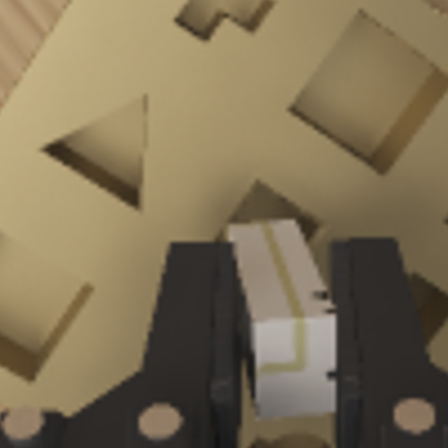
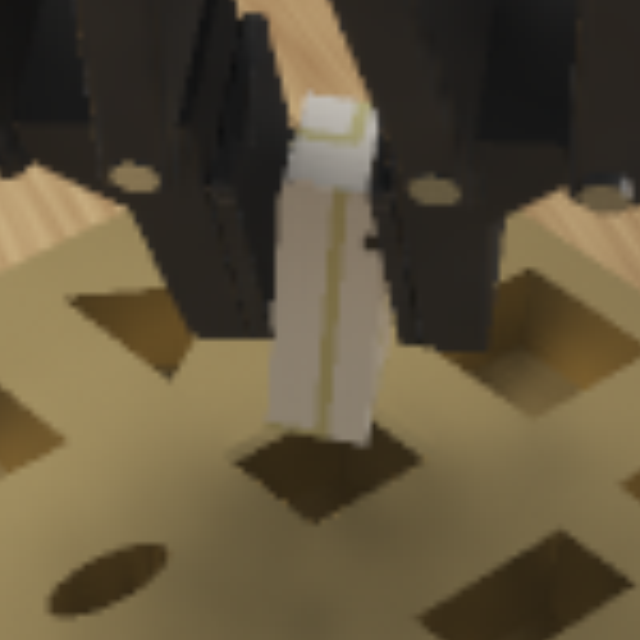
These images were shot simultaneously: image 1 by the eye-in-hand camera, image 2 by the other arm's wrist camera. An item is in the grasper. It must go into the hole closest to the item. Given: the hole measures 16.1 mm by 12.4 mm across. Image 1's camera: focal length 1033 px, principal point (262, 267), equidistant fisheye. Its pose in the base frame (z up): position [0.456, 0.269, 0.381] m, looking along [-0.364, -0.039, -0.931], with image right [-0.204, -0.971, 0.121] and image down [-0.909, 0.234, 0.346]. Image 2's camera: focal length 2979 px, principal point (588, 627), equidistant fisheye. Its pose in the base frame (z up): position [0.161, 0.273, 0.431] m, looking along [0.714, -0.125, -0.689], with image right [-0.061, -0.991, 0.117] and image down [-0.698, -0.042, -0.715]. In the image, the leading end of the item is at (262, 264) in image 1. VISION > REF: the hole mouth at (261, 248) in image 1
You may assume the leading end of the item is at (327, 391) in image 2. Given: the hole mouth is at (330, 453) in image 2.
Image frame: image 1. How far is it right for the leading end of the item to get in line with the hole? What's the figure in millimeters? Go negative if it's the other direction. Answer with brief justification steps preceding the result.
Leading end at (262, 264), hole at (261, 248)
Gap along the axis ≈ 8.0 mm
Pushed straight in, it lands at (256, 247)
Its miss has a component of 4.4 px left
Scale that way ≈ 6.23 px/mm
Offset = 4.4 / 6.23 = 0.7 mm
Answer: 0.7
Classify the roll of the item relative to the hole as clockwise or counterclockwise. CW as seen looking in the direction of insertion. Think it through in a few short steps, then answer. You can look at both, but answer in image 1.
Across its leading end, its midline runs from (228, 267) to (295, 261)
Matched to the hole, that would run from (234, 247) to (289, 280)
So it's rolled about 38° counterclockwise
Answer: counterclockwise
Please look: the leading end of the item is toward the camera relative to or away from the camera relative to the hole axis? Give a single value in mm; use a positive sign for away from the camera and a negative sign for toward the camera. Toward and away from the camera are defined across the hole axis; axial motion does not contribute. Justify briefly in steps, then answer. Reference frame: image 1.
Image 1: leading end at (262, 264), hole at (261, 248)
Image 2: leading end at (327, 391), hole at (330, 453)
Let g be the gap along the axis, d the offset away from image 1's camera, and s the offset to the right in image 1
s ≈ -0.7 mm
In image 1 it looks 2.3 mm out along the axis: 0.35 g + 0.94 d + 0.01 s = 2.3
In image 2 it looks 6.3 mm out along the axis: 0.76 g - 0.65 d + 0.11 s = 6.3
Solving: g = 8.0 mm, d = -0.5 mm
Answer: -0.5
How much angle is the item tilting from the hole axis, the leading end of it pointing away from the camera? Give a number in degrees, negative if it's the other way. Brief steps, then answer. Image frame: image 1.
Leading end at (262, 264)
30 mm back along its center line: (292, 358)
If it were straight, that would be at (291, 345)
The difference has a component of 12.9 px away from the camera
At about 7.06 px/mm, that's 12.9 / 7.06 = 1.8 mm
Its tail end leans asin(1.8 / 30) = 3° that way, so its leading end points toward the camera
Answer: -3
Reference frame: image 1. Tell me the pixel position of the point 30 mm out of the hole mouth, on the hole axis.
(288, 322)
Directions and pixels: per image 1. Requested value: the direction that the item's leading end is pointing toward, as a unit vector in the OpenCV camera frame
[-0.13, -0.40, 0.91]
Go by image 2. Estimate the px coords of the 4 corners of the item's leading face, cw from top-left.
(291, 339), (387, 355), (366, 446), (266, 430)
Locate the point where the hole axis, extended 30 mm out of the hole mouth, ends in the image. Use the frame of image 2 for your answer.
(349, 224)
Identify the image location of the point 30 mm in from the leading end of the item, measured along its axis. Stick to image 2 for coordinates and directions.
(345, 166)
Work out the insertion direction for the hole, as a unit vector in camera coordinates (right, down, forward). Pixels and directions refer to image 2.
[-0.12, 0.72, 0.69]
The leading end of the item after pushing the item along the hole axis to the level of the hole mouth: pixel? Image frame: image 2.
(323, 450)
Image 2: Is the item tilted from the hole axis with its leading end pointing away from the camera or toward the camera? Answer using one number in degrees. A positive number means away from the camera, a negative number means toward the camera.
4
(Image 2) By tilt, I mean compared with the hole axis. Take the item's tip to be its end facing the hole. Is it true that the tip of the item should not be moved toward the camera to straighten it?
No
